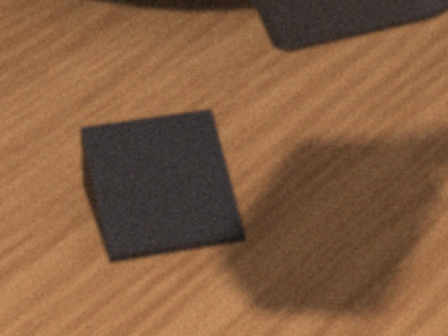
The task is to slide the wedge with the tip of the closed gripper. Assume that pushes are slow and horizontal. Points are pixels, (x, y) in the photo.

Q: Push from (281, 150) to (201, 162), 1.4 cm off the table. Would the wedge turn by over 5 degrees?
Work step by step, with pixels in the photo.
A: In the photo, it goes mostly left.
The center of mass is at (157, 182). Projected to the push's height, it's at (157, 168).
The push's line passes through the center of mass.
Pushing left, through the center of mass, slides it with almost no turn.
Answer: No.
